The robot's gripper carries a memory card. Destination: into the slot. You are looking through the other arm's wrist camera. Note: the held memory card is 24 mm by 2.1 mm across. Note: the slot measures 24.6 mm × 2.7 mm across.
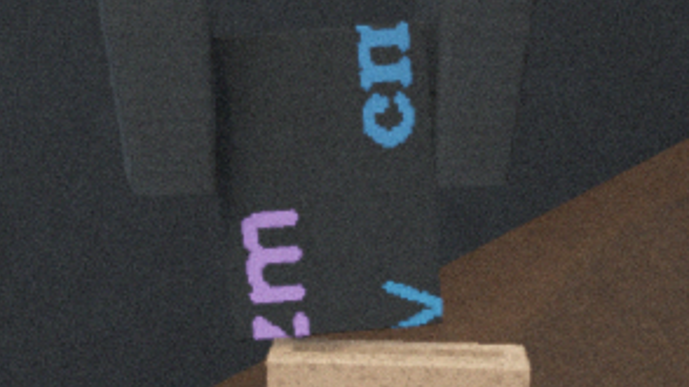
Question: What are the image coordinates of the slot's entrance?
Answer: (398, 351)

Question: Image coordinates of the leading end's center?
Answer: (339, 331)

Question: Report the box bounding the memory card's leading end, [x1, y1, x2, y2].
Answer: [235, 321, 442, 341]

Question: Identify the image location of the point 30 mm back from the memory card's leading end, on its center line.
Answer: (314, 50)

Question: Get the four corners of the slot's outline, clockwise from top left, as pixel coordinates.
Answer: (294, 344), (503, 350), (505, 358), (292, 351)

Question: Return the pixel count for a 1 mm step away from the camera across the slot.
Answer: 2.7

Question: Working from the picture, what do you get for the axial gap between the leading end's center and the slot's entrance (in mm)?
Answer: 1.7 mm

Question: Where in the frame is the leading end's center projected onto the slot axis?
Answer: (399, 336)

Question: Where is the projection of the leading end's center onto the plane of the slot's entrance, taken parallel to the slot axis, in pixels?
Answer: (339, 346)

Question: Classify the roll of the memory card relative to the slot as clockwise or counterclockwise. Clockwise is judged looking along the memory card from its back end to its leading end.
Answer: Counterclockwise

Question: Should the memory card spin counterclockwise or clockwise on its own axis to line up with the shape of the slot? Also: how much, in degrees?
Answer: Clockwise, 4.8°

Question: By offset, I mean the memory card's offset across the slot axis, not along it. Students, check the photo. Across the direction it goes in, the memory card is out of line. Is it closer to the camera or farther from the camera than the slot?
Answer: Farther

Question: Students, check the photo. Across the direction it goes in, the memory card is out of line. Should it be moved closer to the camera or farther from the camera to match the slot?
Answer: Closer

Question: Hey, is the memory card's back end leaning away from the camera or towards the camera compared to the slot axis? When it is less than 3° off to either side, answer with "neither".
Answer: Away

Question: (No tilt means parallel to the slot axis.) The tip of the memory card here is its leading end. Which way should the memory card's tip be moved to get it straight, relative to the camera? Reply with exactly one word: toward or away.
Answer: away

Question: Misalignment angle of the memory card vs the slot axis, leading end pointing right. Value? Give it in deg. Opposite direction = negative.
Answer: 5.8

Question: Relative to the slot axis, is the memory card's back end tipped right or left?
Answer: Left

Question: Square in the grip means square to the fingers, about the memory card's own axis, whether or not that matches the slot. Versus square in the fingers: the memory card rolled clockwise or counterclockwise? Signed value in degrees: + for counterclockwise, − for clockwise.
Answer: -11.5
